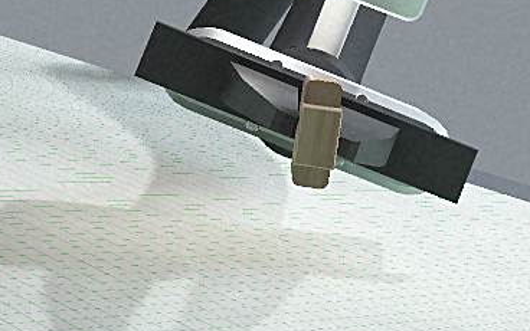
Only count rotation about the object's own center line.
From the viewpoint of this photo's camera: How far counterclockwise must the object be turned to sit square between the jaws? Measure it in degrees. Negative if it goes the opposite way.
-13
